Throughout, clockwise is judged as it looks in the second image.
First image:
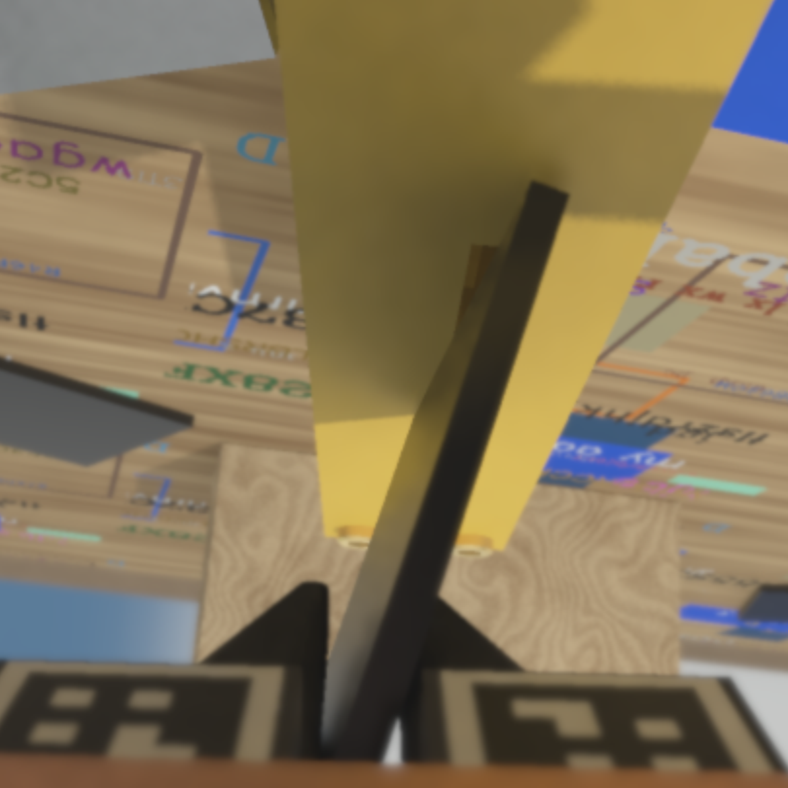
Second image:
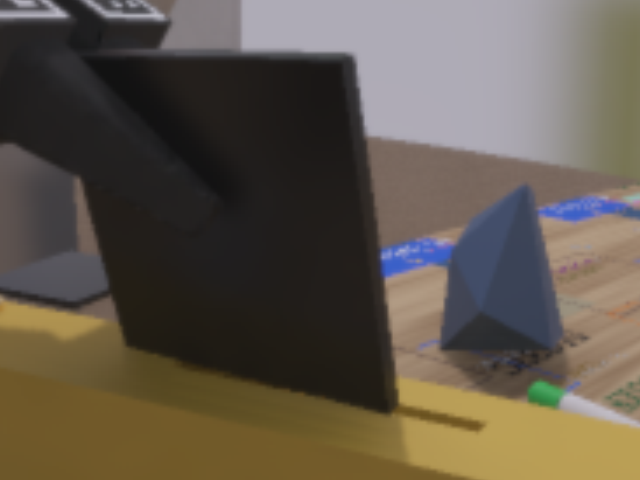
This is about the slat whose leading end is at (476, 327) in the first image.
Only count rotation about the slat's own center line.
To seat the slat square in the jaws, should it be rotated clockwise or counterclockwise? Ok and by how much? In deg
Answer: counterclockwise, 7 degrees
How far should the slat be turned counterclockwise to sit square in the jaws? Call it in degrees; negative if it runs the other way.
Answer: +7
